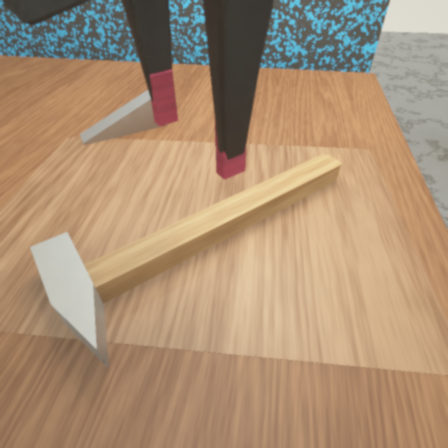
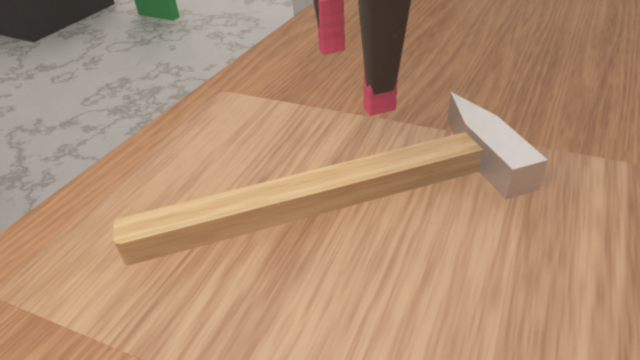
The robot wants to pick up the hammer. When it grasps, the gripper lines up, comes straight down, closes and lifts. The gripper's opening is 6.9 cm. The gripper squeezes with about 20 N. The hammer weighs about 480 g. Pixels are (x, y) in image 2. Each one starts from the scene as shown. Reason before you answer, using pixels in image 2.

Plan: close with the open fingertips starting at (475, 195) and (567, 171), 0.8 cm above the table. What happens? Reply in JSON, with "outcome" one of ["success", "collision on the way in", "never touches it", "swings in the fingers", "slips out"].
Way in: clear.
The fingers overlap it by 1.8 cm from their tips.
Width at the pads: 2.5 cm
Once gripped, the pads press on it head-on.
Weight: about 480 g
Center of mass: (467, 152), 4.3 cm horizontally from the middle of where it's gripped
The pads can hold that.
Answer: {"outcome": "success"}

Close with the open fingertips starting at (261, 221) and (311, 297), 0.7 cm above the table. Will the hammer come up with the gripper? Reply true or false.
Way in: a finger hits the hammer at (268, 202).
Answer: false

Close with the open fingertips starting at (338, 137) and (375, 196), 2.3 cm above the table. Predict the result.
Way in: clear.
Between the pads: nothing. They close 0.4 cm short of it.
Answer: The fingers miss it, and close on air.

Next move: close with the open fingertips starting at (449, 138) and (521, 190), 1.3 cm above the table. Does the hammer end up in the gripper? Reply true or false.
Way in: clear.
The fingers overlap it by 1.3 cm from their tips.
Width at the pads: 5.8 cm
Once gripped, the pads press on it about 10° from head-on.
Weight: about 480 g
Center of mass: (467, 152), 1.6 cm horizontally from the middle of where it's gripped
The pads can hold that.
Answer: true

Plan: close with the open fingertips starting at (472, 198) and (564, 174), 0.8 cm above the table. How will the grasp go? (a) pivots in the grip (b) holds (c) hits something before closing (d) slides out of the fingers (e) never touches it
Way in: clear.
The fingers overlap it by 1.8 cm from their tips.
Width at the pads: 2.5 cm
Once gripped, the pads press on it head-on.
Weight: about 480 g
Center of mass: (467, 152), 4.4 cm horizontally from the middle of where it's gripped
The pads can hold that.
Answer: b
